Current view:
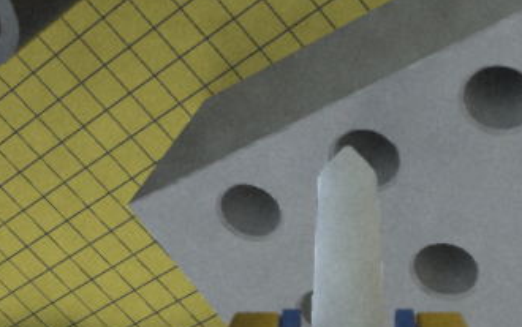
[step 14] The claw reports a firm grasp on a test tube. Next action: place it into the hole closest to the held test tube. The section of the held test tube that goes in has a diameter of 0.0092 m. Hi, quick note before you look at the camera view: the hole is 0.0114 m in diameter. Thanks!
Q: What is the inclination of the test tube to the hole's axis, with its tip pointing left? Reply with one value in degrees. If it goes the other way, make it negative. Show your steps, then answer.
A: Tip at (347, 152)
30 mm back along its center line: (347, 278)
If it were straight, that would be at (298, 272)
The difference has a component of 48.5 px right
At about 7.45 px/mm, that's 48.5 / 7.45 = 6.5 mm
Its tail end leans asin(6.5 / 30) = 13° that way, so its tip points left
Answer: 13
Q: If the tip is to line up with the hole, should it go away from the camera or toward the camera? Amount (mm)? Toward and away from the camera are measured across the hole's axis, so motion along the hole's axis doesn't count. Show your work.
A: Tip at (347, 152), hole at (365, 160)
Gap along the axis ≈ 1.7 mm
Pushed straight in, it lands at (350, 146)
Its miss has a component of 7.8 px toward the camera
Scale that way ≈ 4.92 px/mm
Offset = 7.8 / 4.92 = 1.6 mm
Answer: 1.6 mm away
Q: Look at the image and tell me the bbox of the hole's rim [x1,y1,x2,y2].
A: [332, 131, 398, 189]
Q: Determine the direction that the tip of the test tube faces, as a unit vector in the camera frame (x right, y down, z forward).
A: [0.00, -0.47, 0.88]
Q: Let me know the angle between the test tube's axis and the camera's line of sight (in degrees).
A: 34
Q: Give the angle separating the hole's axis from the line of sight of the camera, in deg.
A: 36
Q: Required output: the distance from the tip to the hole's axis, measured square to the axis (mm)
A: 3.6
